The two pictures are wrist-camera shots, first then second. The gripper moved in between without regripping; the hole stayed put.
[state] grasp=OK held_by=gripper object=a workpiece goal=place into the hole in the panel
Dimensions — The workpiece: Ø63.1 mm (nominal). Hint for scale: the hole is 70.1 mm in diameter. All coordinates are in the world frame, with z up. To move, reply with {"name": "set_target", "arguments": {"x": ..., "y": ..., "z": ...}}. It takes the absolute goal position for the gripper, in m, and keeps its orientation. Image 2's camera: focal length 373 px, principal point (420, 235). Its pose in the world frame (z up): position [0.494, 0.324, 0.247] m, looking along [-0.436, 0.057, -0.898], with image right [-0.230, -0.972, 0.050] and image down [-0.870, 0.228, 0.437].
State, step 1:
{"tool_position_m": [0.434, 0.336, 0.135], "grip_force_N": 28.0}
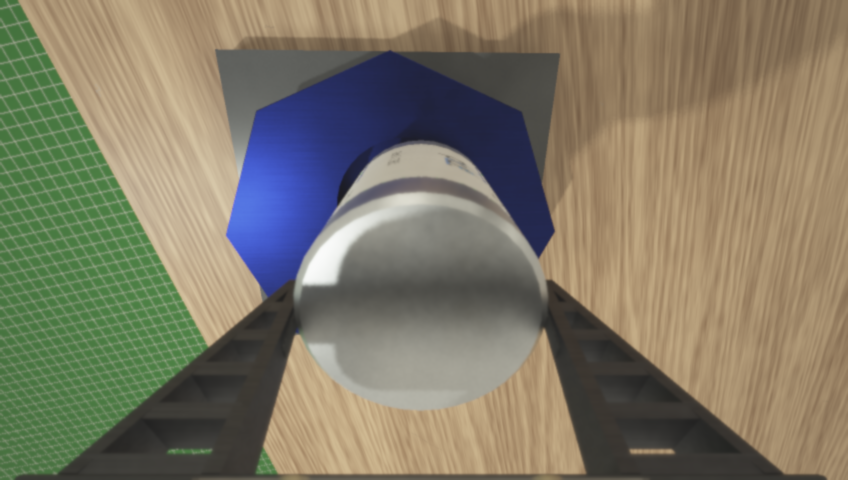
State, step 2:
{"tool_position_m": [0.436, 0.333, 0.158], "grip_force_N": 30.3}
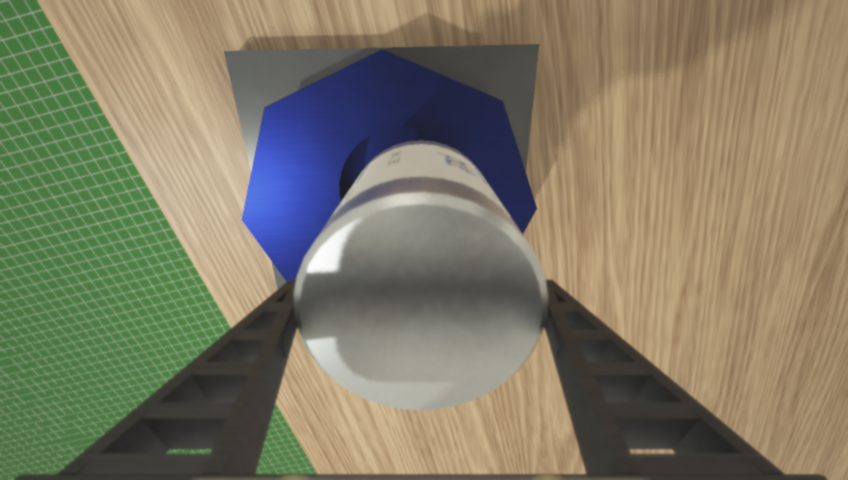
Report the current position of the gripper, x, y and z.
[0.436, 0.333, 0.158]
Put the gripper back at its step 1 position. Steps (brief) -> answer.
Now at [0.436, 0.333, 0.158]
Move by [-0.002, 0.003, -0.023]
x: 0.436 - 0.002 = 0.434
y: 0.333 + 0.003 = 0.336
z: 0.158 - 0.023 = 0.135
=> {"name": "set_target", "arguments": {"x": 0.434, "y": 0.336, "z": 0.135}}
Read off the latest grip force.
30.3 N
